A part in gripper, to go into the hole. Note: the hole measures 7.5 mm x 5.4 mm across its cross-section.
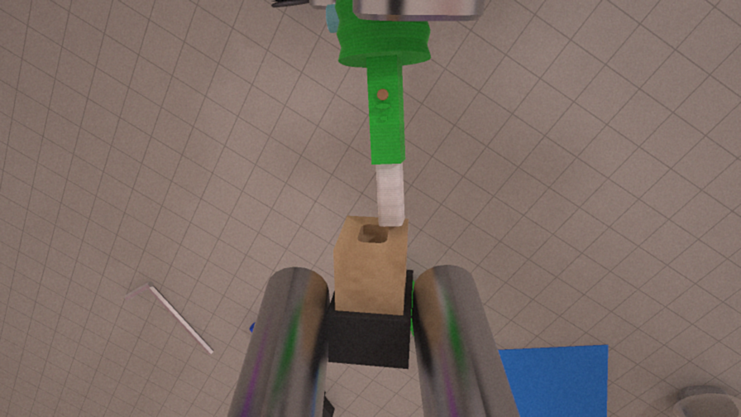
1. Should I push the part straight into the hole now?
Not yet. Tilt the part's back end 3.5° right and 12.9° to the near side, pivoting on its tip. Turn it 2.3° counterclockwise, as seen from its back end. Shift the part 3 mm left and 3 mm to the near side. Then push it straight in.
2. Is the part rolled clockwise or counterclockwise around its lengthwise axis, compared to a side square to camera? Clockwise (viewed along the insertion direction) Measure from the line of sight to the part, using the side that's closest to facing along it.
Clockwise
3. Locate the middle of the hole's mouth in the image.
(373, 233)
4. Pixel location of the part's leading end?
(392, 222)
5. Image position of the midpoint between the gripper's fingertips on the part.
(379, 13)
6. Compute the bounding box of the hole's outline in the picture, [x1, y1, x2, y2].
[356, 223, 389, 243]
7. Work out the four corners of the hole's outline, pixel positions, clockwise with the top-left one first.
(361, 223), (389, 225), (386, 243), (356, 241)
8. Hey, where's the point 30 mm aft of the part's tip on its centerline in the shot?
(385, 58)
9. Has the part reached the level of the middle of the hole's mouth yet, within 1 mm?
Yes
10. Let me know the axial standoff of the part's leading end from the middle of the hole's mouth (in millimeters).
1 mm
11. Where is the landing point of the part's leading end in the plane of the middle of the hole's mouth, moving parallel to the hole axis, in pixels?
(391, 227)
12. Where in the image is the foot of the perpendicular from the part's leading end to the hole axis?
(373, 228)
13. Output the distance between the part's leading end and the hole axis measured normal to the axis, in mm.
4 mm
